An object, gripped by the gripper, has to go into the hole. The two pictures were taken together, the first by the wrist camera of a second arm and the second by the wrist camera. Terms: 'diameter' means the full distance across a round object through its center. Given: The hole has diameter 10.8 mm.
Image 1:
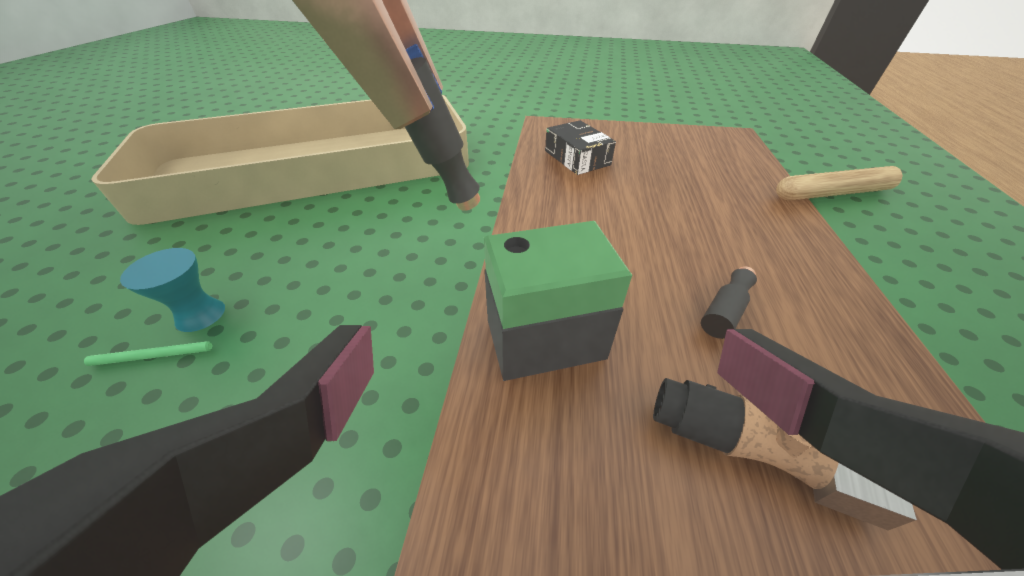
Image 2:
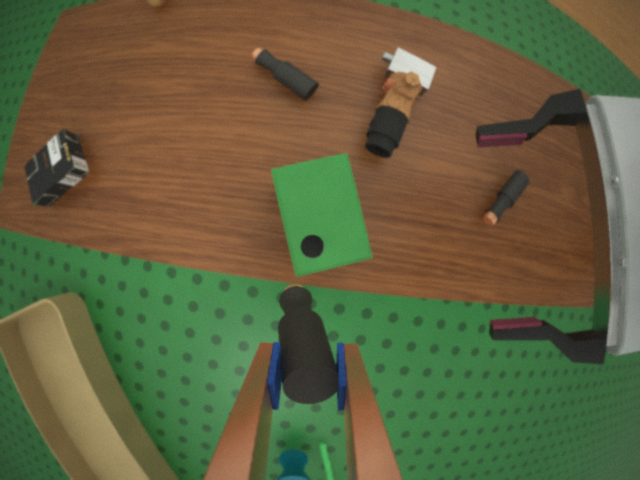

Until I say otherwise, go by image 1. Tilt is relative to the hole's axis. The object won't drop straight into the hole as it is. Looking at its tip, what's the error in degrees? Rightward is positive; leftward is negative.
+18.6°

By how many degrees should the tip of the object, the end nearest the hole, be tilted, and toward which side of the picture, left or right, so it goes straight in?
18.6° to the left

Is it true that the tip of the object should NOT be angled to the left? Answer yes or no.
no

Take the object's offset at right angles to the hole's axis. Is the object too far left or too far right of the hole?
left

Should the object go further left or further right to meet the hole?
right

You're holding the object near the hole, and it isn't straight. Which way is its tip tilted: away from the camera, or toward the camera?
away

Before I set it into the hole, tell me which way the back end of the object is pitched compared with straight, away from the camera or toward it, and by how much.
Toward the camera by 3.9°

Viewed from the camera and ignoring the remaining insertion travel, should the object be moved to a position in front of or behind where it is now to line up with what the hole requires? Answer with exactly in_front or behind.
in_front

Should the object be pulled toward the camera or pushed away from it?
pulled
